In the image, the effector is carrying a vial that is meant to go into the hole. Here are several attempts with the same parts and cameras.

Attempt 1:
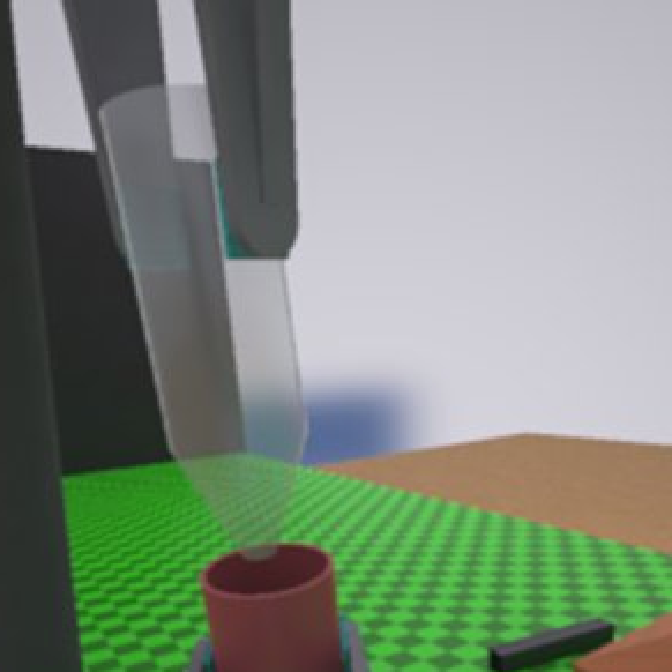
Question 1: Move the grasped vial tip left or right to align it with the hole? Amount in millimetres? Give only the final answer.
Right, 1.2 mm
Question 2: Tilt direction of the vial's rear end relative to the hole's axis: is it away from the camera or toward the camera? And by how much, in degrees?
Away, 5 deg
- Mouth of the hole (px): (267, 567)

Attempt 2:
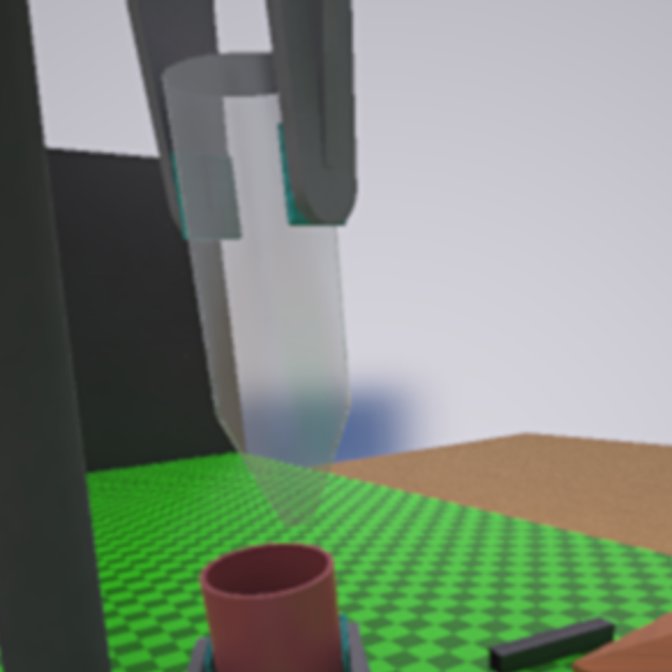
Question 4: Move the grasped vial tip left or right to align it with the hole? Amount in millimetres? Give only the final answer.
Left, 8.0 mm
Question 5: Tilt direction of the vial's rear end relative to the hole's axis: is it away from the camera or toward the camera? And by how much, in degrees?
0 deg
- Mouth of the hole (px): (267, 567)

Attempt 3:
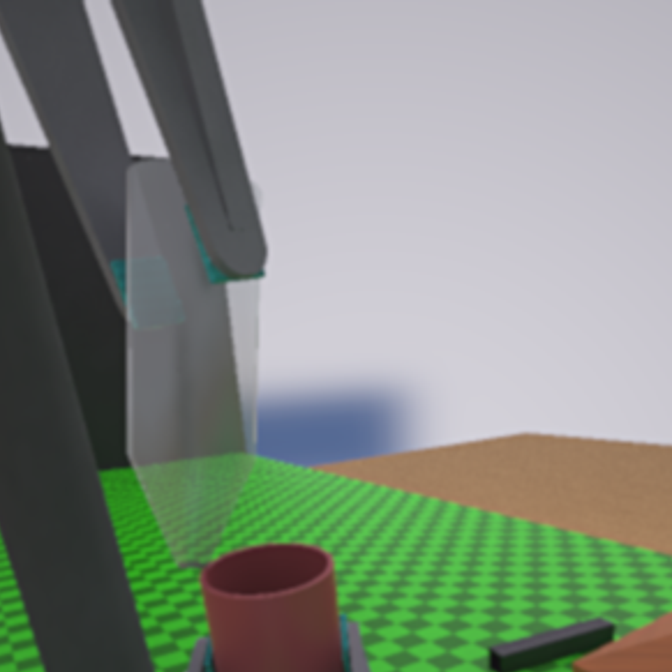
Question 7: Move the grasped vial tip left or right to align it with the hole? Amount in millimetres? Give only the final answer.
Right, 16.3 mm
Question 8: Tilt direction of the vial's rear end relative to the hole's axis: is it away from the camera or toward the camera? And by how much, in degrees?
Away, 12 deg
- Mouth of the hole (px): (267, 567)

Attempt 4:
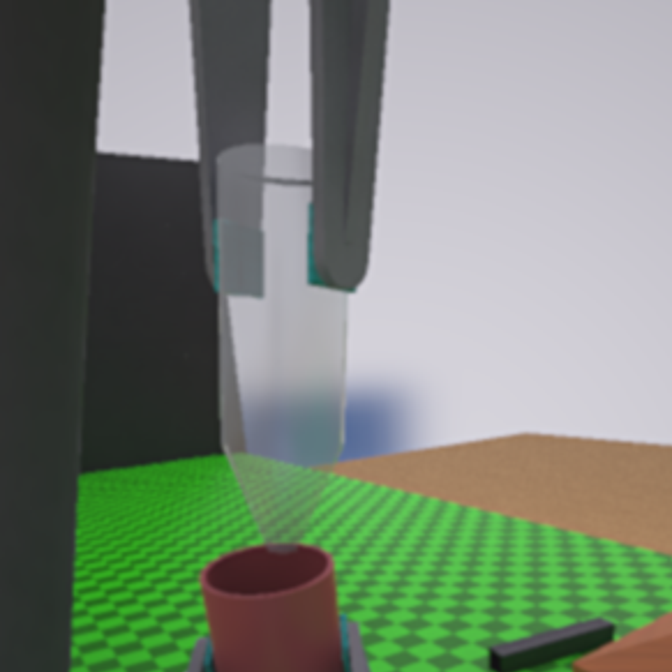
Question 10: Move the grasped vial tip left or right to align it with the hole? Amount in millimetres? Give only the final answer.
Left, 3.9 mm
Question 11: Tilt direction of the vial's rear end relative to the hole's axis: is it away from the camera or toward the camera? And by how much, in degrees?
Away, 7 deg
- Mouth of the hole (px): (267, 567)

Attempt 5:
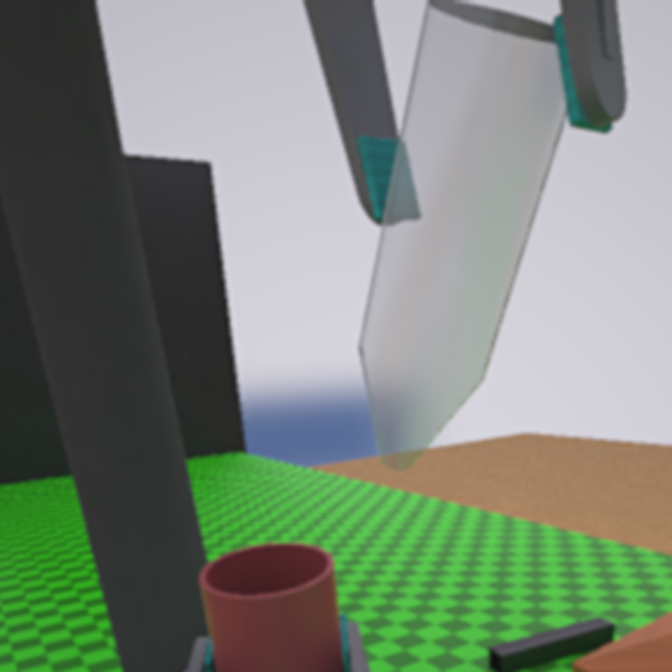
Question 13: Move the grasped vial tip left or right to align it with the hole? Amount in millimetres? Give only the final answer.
Left, 31.1 mm
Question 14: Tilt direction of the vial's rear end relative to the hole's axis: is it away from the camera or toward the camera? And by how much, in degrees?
Toward, 13 deg
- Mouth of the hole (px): (267, 567)

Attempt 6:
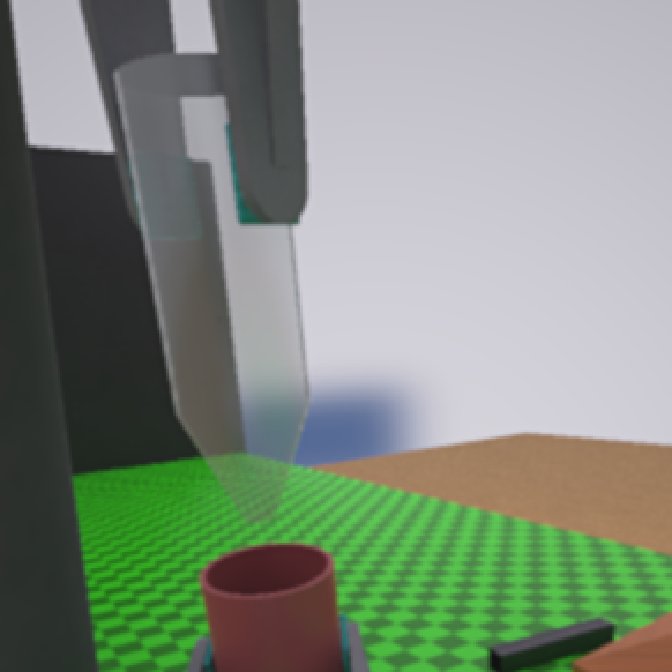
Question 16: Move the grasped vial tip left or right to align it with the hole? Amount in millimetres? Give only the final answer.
0.0 mm
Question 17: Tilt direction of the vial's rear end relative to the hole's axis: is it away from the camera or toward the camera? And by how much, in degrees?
0 deg
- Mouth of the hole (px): (267, 567)

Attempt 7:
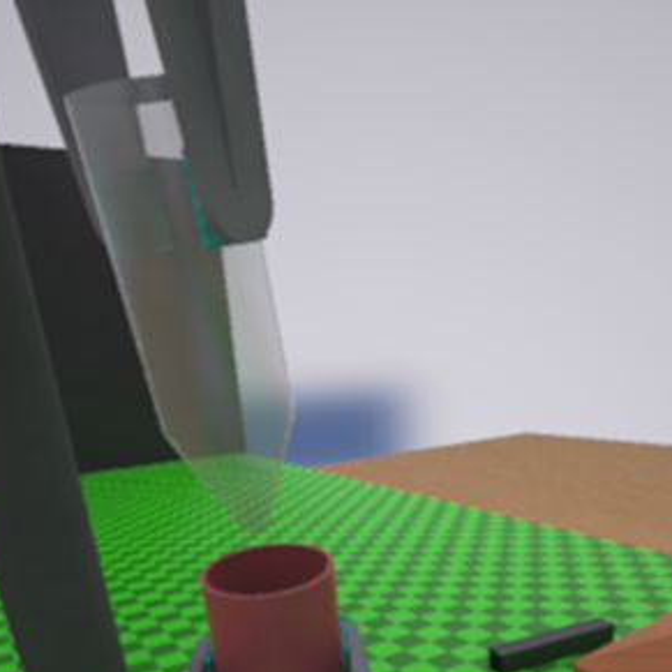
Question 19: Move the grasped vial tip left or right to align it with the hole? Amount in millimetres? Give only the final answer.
Right, 1.2 mm
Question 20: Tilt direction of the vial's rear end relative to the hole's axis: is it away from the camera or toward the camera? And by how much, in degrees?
Toward, 5 deg
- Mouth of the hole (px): (267, 567)

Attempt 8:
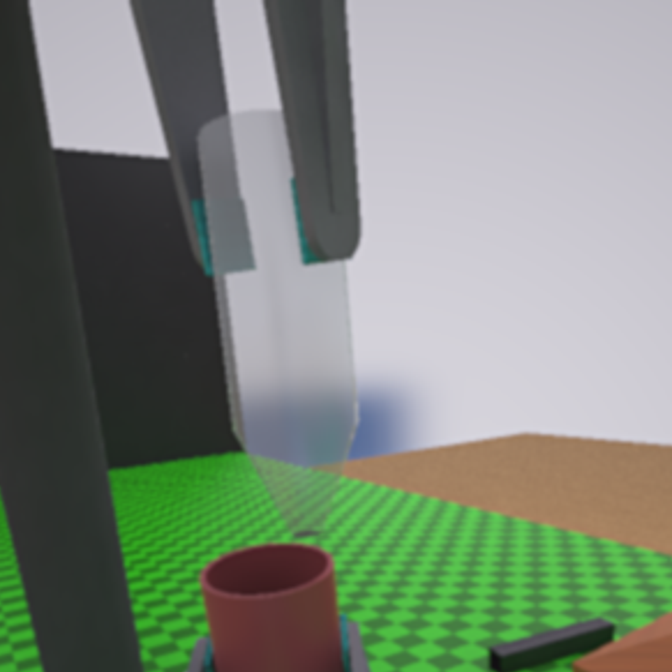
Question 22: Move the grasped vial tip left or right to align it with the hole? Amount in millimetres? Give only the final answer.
Left, 9.9 mm
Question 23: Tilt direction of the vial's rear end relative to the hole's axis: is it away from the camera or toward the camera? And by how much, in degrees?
Away, 10 deg
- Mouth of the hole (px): (267, 567)
